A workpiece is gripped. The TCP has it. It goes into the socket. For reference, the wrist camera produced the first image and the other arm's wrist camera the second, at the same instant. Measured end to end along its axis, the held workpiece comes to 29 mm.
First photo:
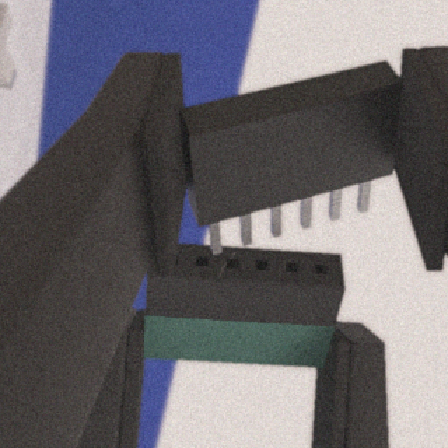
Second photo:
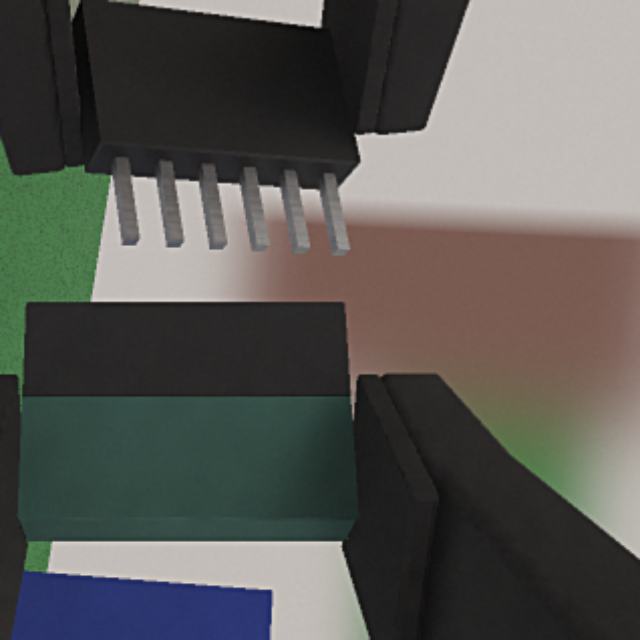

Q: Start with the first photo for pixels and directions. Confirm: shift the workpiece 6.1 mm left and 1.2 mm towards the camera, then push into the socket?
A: Not yet. Swing the workpiece's back end 7 degrees right and 4 degrees away from the camera, pivoting on its leading end. Turn it 19 degrees clockwise, as seen from its back end. Then make that move, and slide it straight in.

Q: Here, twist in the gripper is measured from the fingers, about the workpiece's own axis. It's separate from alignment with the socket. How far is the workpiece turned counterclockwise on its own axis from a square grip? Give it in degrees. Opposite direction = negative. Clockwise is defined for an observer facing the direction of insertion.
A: 19
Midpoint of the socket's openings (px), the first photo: [247, 263]
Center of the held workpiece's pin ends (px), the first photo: [290, 229]
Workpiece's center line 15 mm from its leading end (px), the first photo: [291, 164]
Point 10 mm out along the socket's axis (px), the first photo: [253, 222]
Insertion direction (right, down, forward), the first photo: [-0.11, 0.76, 0.64]
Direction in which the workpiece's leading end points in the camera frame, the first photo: [0.02, 0.74, 0.68]
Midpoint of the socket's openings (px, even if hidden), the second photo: [184, 317]
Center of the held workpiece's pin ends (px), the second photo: [239, 247]
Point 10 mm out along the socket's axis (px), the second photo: [183, 236]
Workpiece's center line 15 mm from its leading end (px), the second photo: [219, 129]
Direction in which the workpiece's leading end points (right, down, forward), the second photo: [0.13, 0.95, -0.28]
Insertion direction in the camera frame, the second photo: [0.00, 0.94, -0.33]
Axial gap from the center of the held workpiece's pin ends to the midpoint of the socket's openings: 8.7 mm
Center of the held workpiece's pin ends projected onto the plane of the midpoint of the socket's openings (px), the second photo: [242, 318]
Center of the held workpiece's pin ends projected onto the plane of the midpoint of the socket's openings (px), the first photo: [283, 264]
